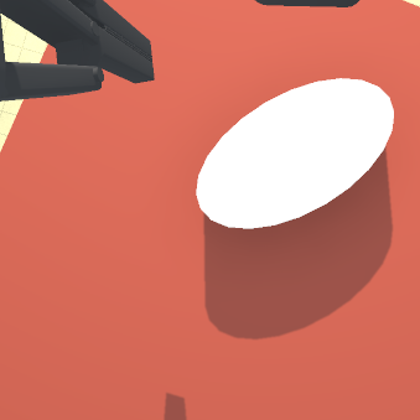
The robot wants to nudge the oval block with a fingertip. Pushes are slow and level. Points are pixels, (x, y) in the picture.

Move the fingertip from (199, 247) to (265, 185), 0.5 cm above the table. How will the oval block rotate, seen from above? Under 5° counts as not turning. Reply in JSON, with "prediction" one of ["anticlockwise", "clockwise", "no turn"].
{"prediction": "no turn"}
